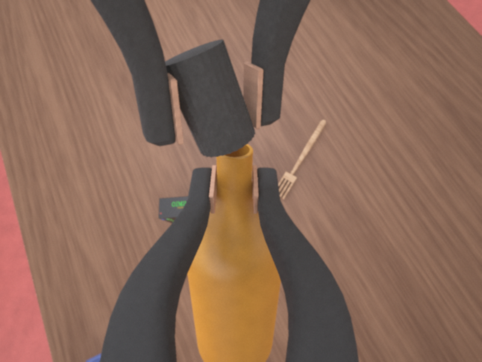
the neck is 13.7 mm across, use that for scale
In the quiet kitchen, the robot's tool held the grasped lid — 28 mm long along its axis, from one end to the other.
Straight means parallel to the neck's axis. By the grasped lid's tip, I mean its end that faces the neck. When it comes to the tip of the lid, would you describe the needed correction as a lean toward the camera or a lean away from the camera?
Away
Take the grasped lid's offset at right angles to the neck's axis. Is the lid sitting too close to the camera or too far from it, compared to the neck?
Too close
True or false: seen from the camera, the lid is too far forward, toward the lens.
True
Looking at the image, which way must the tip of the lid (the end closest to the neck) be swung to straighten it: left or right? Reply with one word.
left
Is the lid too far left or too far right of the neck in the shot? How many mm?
Left, 2.4 mm
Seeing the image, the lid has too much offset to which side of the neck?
The left
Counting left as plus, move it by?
-2.4 mm
